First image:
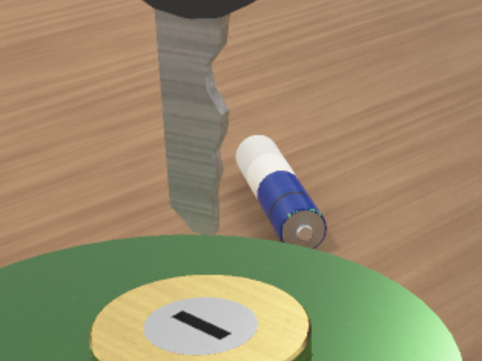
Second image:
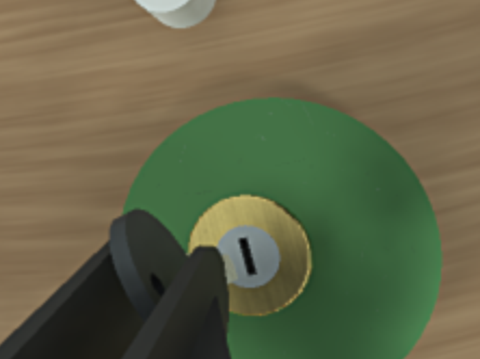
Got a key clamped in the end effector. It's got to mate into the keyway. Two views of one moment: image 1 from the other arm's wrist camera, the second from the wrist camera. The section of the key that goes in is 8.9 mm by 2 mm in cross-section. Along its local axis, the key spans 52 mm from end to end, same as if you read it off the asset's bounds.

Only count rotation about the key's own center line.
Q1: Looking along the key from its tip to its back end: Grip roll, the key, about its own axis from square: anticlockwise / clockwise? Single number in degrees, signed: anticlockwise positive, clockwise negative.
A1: -30
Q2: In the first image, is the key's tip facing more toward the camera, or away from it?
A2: Away
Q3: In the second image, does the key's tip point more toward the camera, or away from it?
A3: Away
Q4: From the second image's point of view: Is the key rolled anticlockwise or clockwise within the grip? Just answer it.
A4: Anticlockwise
